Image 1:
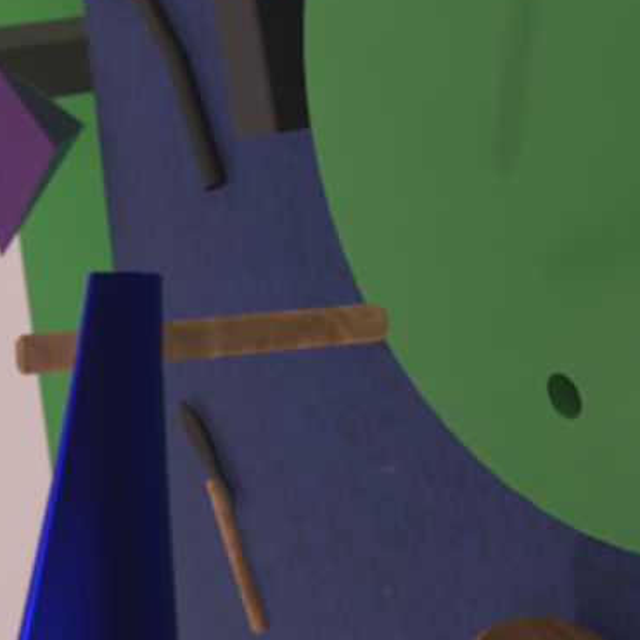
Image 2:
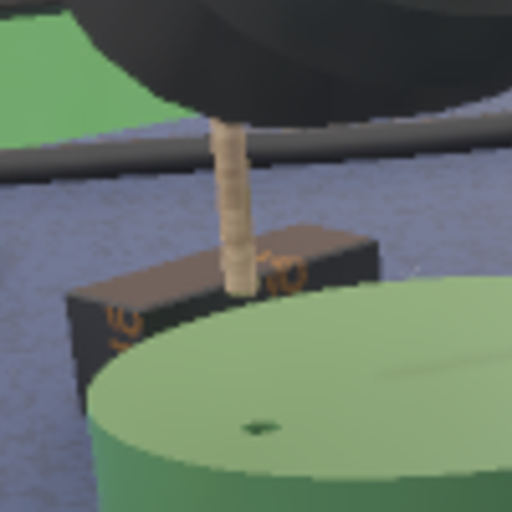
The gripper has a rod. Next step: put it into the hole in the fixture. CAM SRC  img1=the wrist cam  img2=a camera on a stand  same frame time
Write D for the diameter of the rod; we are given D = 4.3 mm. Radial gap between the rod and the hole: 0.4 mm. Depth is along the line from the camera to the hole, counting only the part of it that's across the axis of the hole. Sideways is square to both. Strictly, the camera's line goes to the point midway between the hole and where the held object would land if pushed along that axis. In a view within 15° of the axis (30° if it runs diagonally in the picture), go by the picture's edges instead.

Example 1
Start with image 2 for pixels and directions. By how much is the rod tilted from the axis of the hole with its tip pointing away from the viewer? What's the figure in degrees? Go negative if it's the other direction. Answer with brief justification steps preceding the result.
If it were straight, the rod would be seen about 75° from end-on
It's seen about 85° from end-on
Its rear end leans 85 - 75 = 10° away from the viewer, so its tip points toward the viewer
So: -10
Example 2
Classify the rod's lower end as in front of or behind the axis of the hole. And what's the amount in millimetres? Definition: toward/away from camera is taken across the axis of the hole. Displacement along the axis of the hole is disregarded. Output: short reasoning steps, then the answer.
Image 2: tip at [242, 295], hole at [260, 428]
Image 1: tip at [383, 321], hole at [564, 396]
Let g be the gap along the axis, d the offset away from image 2's camera, and s the offset to the right in image 2
s ≈ -0.4 mm
In image 2 it looks 17.4 mm out along the axis: 0.96 g + 0.29 d = 17.4
In image 1 it looks -14.1 mm across the axis (down is positive): -0.89 d - 0.45 s = -14.1
Solving: g = 13.3 mm, d = 16.0 mm
So: 16.0 mm behind
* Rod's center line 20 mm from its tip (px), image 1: [218, 336]
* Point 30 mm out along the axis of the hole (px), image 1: [326, 475]
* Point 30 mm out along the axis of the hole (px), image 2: [235, 199]
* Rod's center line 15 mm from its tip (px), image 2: [232, 178]
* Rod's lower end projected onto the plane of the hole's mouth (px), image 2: [253, 393]
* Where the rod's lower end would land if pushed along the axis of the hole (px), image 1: [476, 295]
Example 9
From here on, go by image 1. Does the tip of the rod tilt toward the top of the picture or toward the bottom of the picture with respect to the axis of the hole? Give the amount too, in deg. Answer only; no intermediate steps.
9 degrees down
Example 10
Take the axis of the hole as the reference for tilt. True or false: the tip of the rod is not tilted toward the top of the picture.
True
